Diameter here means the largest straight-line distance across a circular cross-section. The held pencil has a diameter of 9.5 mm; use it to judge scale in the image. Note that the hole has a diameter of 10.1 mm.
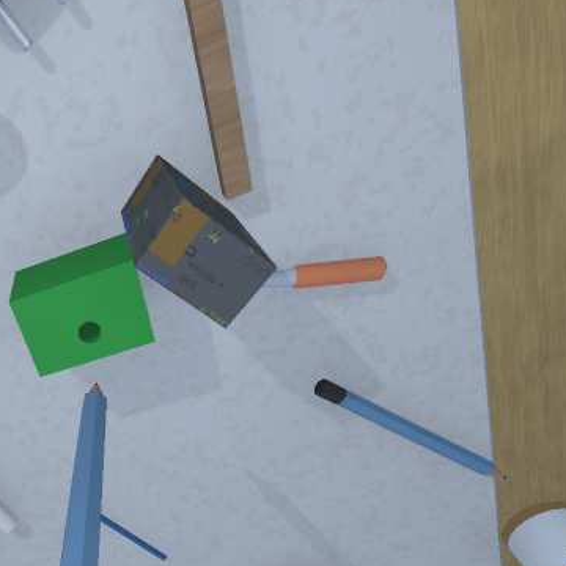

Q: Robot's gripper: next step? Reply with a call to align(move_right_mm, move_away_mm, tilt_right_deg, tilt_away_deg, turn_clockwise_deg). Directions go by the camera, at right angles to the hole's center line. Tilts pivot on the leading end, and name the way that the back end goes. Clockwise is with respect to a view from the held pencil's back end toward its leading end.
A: align(-1.5, -3.9, 4, 8, 0)
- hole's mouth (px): (89, 332)
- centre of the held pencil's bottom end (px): (96, 384)
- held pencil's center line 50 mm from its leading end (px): (90, 443)
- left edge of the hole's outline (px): (78, 333)
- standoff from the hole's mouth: 39 mm
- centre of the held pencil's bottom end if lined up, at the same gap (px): (92, 375)
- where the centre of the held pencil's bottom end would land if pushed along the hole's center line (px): (93, 340)
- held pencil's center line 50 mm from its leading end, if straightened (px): (101, 460)
